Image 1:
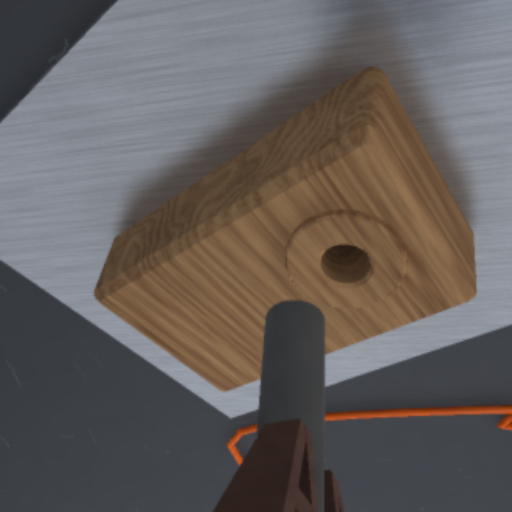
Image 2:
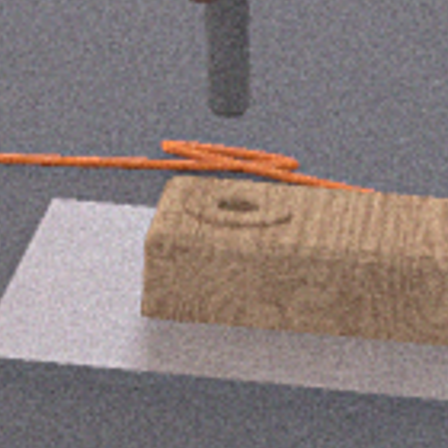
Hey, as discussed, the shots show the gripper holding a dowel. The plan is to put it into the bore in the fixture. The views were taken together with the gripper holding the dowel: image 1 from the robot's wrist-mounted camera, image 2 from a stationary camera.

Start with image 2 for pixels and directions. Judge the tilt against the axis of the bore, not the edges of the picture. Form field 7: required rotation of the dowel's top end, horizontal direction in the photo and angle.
Right, 5°
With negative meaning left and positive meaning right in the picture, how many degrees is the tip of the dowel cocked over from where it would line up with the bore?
5°
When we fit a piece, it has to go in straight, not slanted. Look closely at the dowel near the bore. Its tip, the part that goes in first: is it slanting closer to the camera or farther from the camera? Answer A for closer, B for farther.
A
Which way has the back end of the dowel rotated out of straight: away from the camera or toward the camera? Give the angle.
Away from the camera, 2°
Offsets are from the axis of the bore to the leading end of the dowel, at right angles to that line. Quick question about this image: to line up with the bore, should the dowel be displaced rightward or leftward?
It should be displaced rightward.
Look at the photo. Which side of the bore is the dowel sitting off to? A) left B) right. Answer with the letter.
A
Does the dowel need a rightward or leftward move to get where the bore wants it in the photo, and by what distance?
Rightward, 3.1 mm
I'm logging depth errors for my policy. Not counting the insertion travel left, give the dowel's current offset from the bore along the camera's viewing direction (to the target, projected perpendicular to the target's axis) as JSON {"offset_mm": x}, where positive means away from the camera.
{"offset_mm": -13.3}
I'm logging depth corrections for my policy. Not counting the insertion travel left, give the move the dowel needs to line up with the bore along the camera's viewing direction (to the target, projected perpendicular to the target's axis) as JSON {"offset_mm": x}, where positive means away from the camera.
{"offset_mm": 13.3}
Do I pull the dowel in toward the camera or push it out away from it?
Push it out away from the camera, 13.3 mm.
